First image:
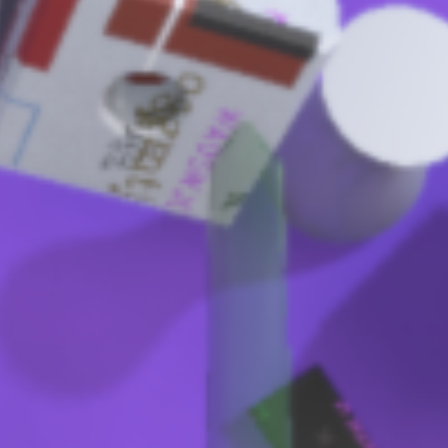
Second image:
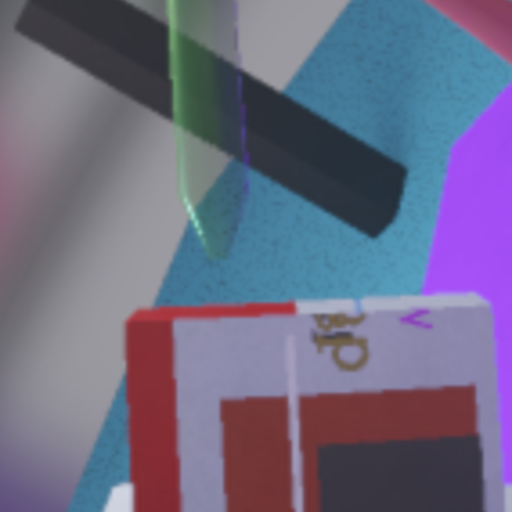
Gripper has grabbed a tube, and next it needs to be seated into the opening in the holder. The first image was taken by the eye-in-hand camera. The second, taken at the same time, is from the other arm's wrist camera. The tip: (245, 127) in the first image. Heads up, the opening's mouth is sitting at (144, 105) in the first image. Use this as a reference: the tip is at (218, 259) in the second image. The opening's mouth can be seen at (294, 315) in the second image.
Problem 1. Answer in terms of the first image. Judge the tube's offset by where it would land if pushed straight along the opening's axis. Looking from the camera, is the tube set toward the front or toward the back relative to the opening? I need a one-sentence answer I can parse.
It is set toward the front.

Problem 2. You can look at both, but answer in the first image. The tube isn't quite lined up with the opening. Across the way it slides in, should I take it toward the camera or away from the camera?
away

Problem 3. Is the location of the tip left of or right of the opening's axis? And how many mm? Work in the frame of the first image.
right, 13 mm

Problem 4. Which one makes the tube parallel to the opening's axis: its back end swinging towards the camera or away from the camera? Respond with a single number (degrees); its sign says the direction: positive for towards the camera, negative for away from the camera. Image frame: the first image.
-2

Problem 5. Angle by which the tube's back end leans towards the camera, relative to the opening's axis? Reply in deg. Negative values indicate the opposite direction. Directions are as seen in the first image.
2
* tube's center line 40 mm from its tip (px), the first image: (247, 374)
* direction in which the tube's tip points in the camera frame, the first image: [-0.01, -0.77, 0.64]
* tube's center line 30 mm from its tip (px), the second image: (203, 29)
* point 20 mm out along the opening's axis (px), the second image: (285, 147)
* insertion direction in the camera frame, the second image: [0.05, 0.98, -0.18]
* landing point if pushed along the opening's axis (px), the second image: (221, 326)
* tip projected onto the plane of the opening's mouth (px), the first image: (243, 83)
